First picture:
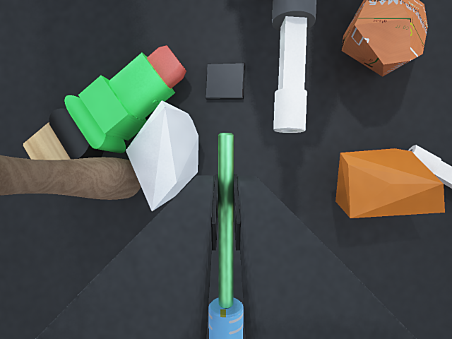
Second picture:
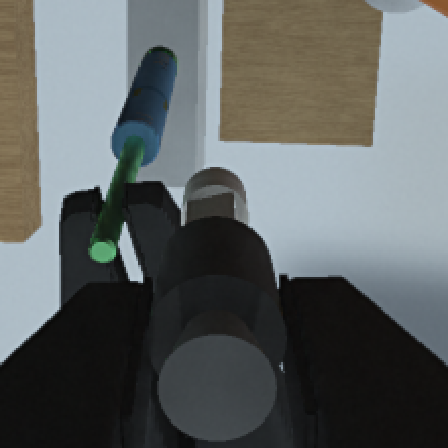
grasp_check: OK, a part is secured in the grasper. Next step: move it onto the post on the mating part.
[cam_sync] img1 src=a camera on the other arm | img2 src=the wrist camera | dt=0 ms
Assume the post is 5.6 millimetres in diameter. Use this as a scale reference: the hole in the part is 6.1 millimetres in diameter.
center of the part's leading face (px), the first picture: [289, 130]
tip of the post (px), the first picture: [226, 133]
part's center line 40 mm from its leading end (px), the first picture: [293, 27]
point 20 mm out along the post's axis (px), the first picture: [226, 75]
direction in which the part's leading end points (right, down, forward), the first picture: [-0.04, 1.00, -0.01]
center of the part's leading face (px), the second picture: [215, 197]
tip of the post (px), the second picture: [101, 251]
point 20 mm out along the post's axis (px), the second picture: [86, 301]
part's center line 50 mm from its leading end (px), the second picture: [216, 291]
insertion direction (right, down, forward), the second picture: [0.01, -0.45, 0.89]
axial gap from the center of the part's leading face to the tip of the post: 1 mm
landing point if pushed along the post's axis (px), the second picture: [215, 195]
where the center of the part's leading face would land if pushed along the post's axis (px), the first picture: [289, 133]

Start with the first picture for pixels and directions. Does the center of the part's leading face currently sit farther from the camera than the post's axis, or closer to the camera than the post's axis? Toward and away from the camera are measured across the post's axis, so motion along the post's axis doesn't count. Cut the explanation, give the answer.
farther

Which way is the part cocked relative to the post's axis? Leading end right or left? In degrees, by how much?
left, 1°

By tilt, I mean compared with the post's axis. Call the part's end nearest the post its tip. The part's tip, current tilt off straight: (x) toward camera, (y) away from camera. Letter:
x

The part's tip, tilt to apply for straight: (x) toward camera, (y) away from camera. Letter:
y

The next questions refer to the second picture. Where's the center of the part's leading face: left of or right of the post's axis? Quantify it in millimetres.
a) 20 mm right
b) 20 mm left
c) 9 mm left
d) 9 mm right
a

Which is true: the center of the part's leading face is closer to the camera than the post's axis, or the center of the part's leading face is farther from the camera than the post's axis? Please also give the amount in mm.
closer, 16 mm
